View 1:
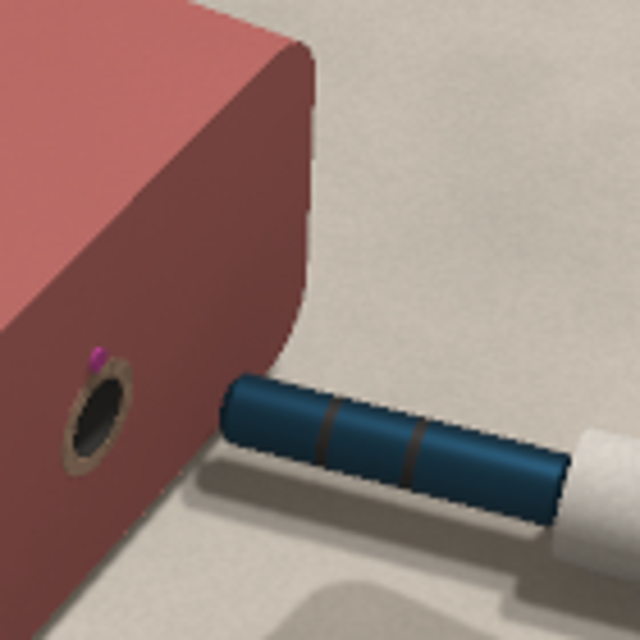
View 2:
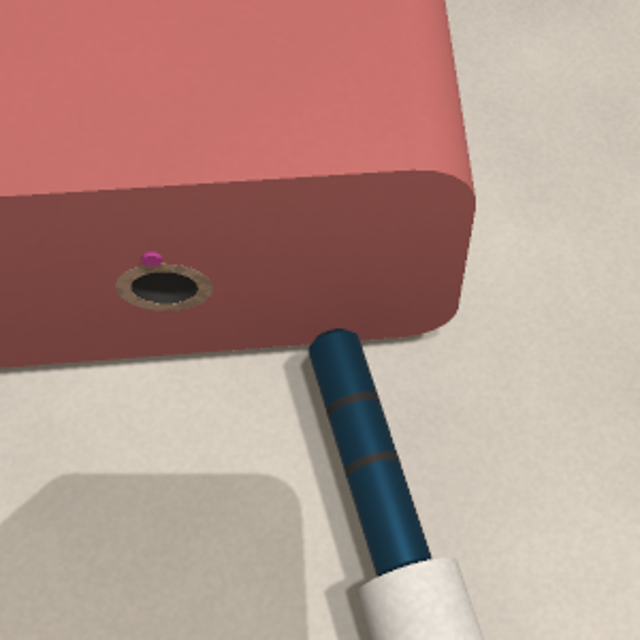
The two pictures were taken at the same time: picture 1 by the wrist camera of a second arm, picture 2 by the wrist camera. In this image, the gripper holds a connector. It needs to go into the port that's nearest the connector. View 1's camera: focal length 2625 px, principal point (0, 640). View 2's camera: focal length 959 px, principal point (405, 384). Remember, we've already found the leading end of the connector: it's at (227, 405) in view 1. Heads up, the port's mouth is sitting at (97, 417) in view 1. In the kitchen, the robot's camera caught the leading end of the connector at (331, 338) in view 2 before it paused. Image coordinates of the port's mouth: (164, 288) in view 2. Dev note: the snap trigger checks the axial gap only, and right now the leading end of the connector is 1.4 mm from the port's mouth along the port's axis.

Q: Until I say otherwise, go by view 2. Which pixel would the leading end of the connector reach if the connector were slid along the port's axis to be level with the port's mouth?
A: (330, 327)
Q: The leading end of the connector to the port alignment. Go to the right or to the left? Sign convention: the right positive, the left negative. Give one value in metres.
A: -0.018
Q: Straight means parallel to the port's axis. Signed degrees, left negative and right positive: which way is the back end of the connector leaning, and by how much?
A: +11.8°
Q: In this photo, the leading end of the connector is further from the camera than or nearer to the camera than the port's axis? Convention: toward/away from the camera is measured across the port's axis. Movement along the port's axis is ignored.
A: Further
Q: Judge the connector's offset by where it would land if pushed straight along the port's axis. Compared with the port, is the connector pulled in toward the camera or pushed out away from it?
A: Pushed out
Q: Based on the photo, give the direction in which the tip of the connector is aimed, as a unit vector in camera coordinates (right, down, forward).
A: [-0.30, -0.88, 0.37]
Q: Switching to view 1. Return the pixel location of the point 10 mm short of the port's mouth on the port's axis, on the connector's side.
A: (205, 465)
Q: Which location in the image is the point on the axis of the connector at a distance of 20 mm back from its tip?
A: (452, 463)
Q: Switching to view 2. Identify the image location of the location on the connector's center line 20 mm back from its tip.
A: (380, 491)
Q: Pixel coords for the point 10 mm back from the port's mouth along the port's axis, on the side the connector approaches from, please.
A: (164, 373)
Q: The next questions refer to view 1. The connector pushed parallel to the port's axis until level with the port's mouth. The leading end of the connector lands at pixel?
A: (213, 399)
